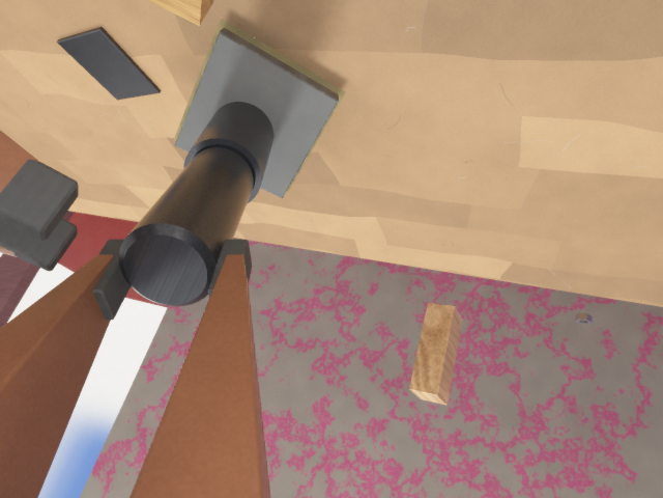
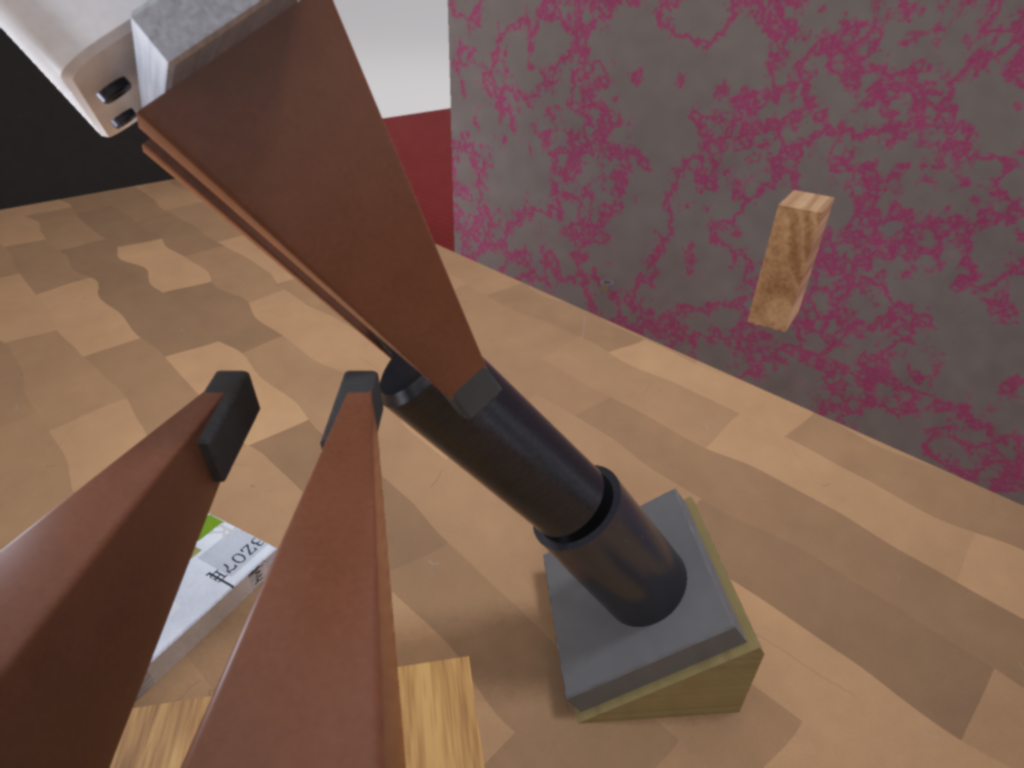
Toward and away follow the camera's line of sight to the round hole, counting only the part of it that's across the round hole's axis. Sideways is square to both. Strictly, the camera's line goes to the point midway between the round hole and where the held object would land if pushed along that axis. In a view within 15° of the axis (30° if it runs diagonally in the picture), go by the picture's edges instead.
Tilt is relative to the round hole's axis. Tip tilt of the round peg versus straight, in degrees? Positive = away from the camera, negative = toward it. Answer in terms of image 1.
+5°
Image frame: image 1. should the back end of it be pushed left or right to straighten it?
right
